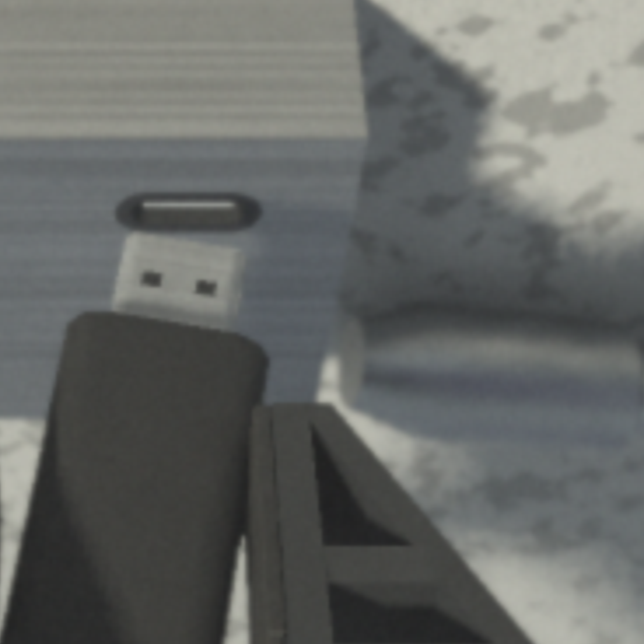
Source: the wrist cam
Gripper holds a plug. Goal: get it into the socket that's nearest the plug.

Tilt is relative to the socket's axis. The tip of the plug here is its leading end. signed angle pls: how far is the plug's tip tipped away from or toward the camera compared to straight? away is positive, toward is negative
-8°
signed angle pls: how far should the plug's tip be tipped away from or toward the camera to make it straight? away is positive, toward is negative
+8°
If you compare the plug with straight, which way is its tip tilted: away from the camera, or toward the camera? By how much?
Toward the camera, 8 degrees
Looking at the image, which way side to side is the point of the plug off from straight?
Right
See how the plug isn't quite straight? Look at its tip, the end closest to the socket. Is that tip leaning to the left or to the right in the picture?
Right
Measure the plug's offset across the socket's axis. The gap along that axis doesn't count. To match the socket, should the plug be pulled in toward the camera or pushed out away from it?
Pushed out
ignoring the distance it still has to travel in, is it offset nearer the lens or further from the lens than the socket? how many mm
nearer the lens, 9 mm
